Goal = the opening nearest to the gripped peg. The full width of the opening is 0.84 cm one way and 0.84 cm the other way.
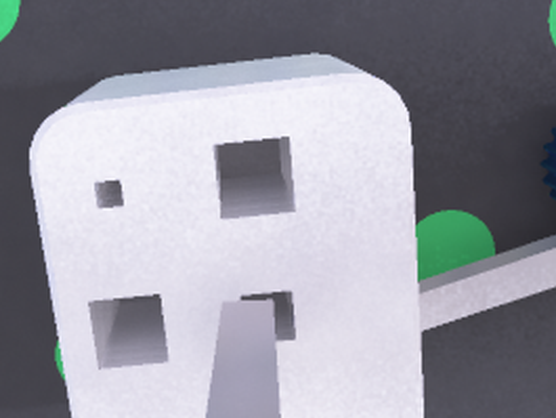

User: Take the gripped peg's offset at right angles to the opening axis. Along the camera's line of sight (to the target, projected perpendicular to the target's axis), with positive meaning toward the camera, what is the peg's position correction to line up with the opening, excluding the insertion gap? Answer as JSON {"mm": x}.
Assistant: {"mm": 0.6}
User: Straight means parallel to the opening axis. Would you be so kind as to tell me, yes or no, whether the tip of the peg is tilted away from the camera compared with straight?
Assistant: Yes
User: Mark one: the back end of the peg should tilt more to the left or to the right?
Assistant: right
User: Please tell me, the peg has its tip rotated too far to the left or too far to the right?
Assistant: Too far to the right.
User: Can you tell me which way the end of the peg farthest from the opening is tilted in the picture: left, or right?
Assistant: Left
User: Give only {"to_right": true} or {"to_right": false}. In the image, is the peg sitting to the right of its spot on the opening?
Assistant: {"to_right": false}
